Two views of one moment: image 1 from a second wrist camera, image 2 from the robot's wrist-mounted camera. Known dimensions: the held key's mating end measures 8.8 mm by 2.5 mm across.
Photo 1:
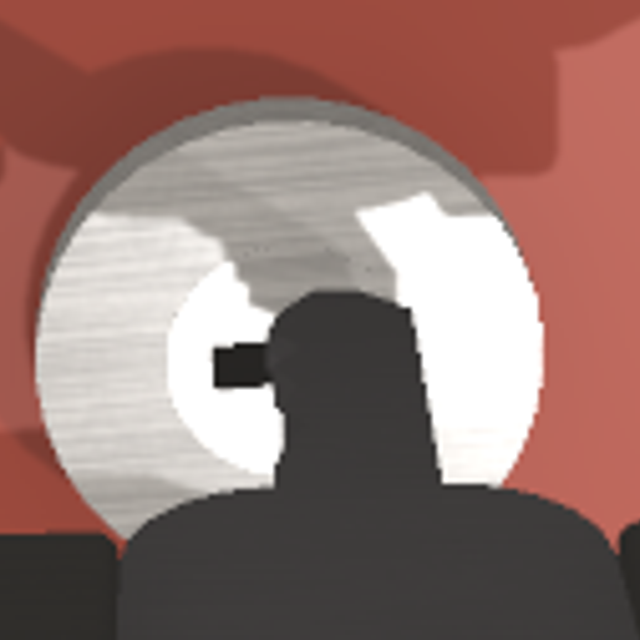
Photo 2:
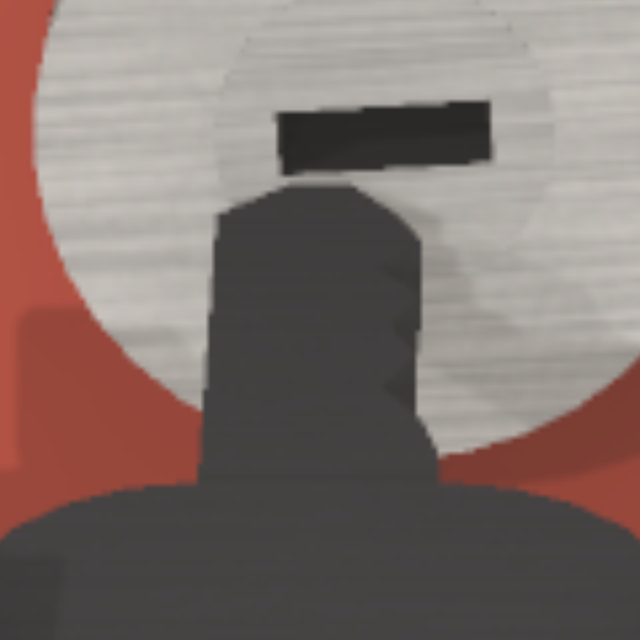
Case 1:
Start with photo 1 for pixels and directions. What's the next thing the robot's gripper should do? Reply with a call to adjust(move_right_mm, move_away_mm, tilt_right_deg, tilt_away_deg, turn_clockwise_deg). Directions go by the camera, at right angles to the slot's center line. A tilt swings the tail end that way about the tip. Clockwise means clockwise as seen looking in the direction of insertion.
adjust(-3.1, 3.1, 1, 0, -4)
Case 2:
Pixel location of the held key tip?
(335, 309)
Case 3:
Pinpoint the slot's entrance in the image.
(289, 361)
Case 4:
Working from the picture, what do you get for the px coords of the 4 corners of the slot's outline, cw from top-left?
(210, 345), (364, 331), (368, 376), (214, 390)
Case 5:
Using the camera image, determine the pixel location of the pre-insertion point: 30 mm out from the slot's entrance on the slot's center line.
(314, 611)
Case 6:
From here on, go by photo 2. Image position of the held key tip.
(319, 211)
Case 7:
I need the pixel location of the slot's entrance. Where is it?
(384, 137)
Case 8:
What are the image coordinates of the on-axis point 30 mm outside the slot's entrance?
(393, 494)
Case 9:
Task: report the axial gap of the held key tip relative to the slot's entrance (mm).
0 mm
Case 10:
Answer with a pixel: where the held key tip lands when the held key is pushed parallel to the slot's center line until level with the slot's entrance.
(320, 209)
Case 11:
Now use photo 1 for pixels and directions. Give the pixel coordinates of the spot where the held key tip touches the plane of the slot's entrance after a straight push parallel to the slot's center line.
(335, 308)
